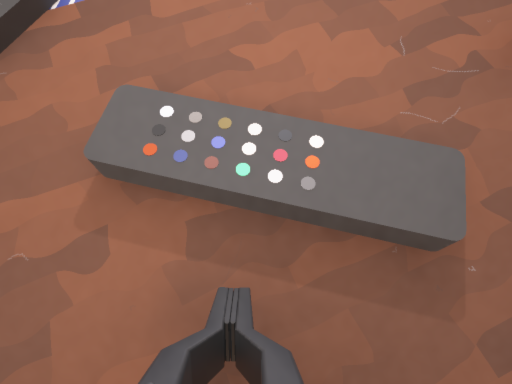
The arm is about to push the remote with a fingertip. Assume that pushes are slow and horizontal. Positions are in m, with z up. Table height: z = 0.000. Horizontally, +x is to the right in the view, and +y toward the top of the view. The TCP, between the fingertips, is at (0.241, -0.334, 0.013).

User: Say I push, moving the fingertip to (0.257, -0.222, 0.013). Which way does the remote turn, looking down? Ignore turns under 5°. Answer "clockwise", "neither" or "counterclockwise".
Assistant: clockwise

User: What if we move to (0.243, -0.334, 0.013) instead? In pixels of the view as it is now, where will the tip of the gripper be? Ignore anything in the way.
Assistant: (238, 305)

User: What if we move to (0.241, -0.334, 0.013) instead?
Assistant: (234, 305)
